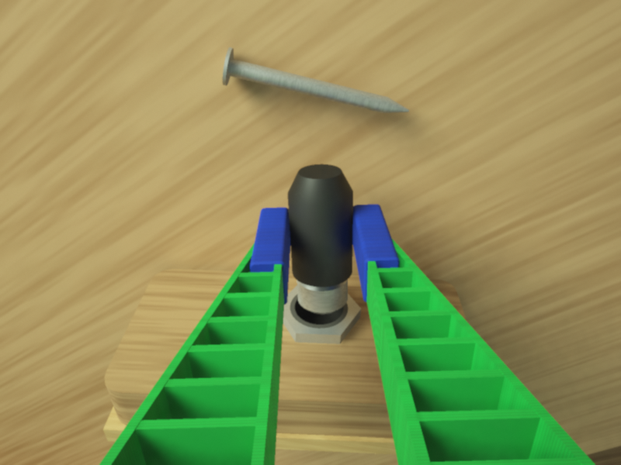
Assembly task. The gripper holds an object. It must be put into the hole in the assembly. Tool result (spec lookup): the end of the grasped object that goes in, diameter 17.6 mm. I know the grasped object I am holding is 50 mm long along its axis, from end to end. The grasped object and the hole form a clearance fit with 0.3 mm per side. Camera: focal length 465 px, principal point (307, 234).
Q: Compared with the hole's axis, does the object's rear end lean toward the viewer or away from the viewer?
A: Away
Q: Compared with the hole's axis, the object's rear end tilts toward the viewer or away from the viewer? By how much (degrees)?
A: 7° away
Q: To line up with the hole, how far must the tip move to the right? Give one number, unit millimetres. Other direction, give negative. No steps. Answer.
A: -1.4
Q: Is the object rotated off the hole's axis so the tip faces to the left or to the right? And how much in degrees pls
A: 3° right
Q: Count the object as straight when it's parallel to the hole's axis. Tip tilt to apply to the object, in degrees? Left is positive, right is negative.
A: +3°
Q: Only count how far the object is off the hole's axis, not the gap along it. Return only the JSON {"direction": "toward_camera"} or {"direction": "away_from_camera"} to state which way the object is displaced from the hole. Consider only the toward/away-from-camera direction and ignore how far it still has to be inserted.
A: {"direction": "toward_camera"}
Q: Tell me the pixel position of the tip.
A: (322, 303)
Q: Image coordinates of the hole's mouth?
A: (318, 307)
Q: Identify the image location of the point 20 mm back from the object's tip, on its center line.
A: (321, 255)
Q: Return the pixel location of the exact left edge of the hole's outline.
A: (294, 305)
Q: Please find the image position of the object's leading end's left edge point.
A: (305, 303)
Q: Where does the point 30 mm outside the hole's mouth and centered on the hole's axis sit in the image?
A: (321, 241)
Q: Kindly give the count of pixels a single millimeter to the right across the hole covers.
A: 2.7
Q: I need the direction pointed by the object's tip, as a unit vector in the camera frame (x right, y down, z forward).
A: [0.03, 0.88, 0.46]
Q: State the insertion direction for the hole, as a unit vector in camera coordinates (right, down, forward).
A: [-0.01, 0.82, 0.57]
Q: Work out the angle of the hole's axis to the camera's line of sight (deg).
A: 46
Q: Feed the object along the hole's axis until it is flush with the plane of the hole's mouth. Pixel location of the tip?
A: (322, 315)
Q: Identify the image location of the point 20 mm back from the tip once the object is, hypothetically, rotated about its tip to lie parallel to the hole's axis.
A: (324, 259)
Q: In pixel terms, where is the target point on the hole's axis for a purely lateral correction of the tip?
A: (319, 295)
